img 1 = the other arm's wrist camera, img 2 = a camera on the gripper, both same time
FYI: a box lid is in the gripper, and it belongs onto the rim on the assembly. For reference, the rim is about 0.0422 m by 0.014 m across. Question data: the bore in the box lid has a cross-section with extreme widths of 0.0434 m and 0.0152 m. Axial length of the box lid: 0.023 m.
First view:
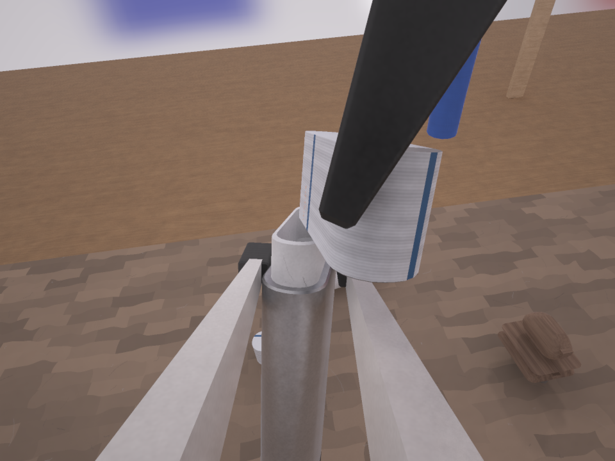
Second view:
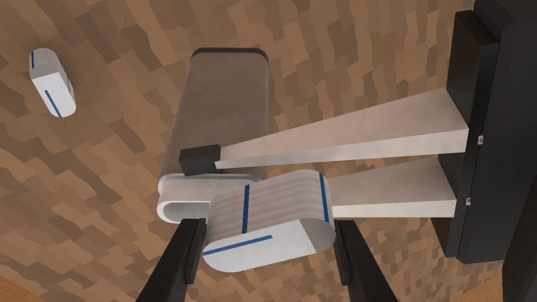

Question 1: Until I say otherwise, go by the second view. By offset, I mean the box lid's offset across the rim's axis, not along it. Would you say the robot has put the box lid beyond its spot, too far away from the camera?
No
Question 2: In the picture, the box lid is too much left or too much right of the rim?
Too much right
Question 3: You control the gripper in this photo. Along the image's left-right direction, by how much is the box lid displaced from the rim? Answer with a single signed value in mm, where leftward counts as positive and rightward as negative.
-22.9 mm
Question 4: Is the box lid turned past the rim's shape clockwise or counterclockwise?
counterclockwise
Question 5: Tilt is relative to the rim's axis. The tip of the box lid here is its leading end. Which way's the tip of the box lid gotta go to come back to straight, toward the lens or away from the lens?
Toward
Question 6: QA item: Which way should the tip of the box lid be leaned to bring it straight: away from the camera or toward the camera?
The tip should be leaned 1.7° toward the camera.
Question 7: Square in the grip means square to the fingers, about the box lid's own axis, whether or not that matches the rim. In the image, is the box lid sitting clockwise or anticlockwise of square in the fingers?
anticlockwise
